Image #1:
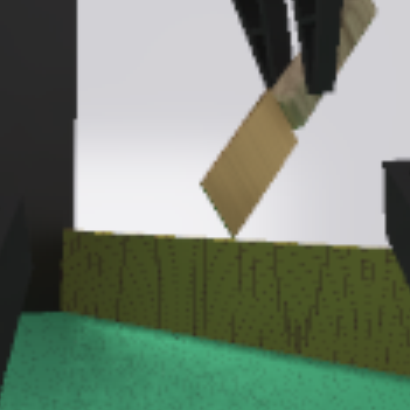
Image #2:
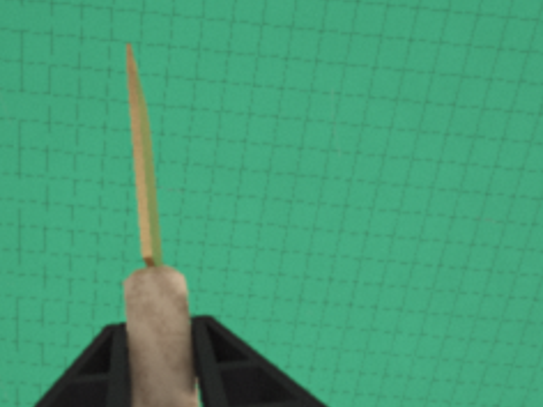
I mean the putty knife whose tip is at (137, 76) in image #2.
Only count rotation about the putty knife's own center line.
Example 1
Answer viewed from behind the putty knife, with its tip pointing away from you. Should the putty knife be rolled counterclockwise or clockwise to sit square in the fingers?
clockwise
